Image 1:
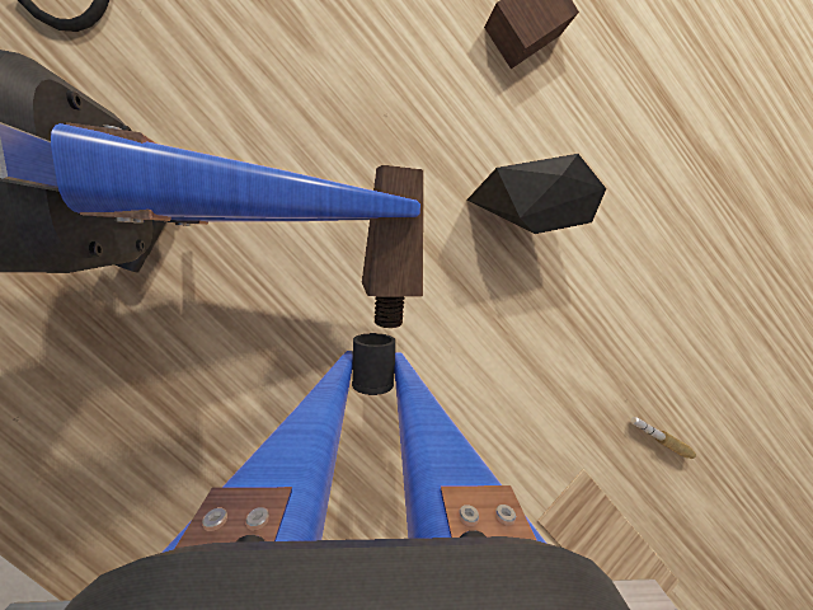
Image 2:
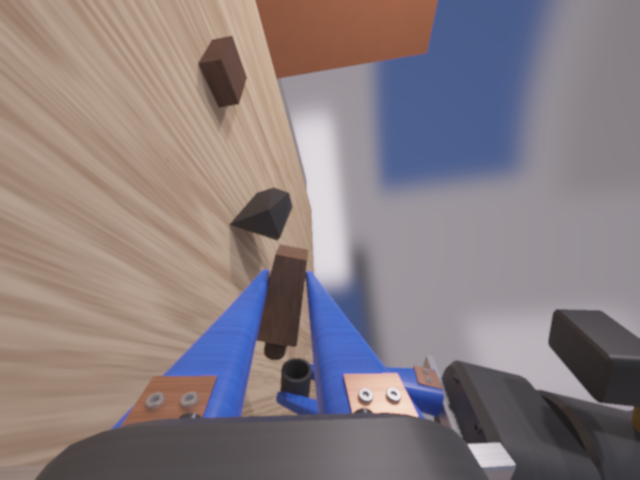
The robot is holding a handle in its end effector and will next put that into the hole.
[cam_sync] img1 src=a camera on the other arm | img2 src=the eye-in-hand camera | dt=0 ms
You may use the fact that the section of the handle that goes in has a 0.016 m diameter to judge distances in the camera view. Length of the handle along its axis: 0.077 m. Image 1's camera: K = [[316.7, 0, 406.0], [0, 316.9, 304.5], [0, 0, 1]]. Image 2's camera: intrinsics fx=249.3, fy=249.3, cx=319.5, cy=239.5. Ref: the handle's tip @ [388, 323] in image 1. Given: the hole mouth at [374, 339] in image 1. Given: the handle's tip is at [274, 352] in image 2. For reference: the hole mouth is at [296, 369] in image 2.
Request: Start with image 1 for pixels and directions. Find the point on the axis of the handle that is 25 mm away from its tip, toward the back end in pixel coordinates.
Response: [391, 278]

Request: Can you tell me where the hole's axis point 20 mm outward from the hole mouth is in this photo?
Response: [376, 299]

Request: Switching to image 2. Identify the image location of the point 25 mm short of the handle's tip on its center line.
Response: [279, 322]

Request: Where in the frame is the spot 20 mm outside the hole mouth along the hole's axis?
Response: [298, 344]

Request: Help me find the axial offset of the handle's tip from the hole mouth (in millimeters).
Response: 3.5

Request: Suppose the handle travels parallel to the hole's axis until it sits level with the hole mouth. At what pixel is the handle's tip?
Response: [274, 356]

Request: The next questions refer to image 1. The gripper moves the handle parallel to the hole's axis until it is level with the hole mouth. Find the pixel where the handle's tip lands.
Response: [387, 329]

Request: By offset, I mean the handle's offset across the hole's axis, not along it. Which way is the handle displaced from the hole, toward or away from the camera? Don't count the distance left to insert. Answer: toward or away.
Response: away

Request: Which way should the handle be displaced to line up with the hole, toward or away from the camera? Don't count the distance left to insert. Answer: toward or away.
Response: toward

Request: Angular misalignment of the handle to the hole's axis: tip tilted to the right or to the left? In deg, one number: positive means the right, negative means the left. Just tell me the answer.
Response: -1

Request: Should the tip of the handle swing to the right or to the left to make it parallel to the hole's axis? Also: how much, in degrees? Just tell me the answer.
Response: 1° right

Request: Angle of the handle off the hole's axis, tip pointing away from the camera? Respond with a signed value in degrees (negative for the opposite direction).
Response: 6

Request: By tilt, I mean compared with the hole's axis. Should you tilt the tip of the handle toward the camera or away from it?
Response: toward
